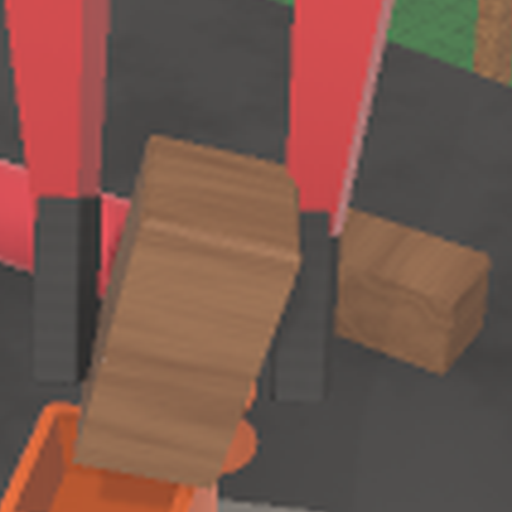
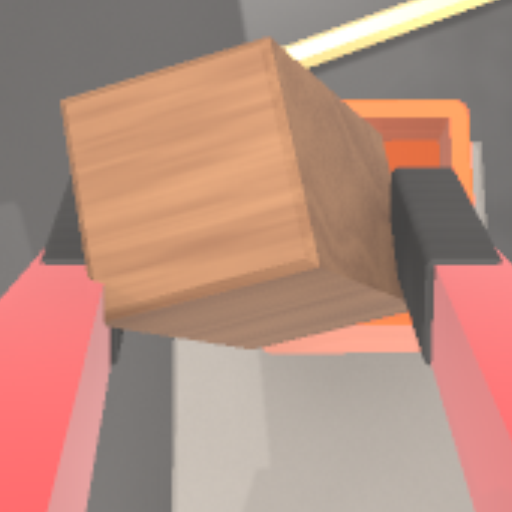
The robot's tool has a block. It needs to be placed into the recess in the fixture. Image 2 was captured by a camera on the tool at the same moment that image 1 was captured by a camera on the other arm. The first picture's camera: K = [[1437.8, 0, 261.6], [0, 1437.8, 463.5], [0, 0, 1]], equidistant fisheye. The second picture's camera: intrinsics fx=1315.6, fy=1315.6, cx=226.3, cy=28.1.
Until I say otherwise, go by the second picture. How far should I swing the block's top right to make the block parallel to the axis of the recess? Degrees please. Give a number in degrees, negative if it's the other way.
16.7
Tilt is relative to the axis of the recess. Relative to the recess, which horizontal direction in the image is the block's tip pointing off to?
Right
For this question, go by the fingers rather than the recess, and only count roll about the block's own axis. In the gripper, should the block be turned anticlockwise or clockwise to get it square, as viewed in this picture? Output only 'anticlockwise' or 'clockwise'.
clockwise
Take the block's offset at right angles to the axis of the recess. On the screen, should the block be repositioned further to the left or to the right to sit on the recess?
It should be repositioned further to the right.
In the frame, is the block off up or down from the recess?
down
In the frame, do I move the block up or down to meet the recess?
up
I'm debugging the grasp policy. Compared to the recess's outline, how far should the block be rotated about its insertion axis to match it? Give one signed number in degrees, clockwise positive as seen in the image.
11.5°
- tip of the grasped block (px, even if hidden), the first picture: [146, 430]
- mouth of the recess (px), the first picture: [107, 470]
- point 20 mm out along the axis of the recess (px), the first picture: [96, 371]
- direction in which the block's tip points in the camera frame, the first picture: [-0.28, 0.67, 0.69]
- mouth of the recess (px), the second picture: [360, 209]
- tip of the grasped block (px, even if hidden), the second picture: [319, 242]
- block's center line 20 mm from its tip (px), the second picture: [269, 219]
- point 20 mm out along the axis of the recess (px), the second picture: [368, 179]
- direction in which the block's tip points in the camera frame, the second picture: [0.33, 0.27, 0.90]
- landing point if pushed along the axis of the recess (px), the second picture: [318, 247]
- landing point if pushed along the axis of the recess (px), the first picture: [148, 453]
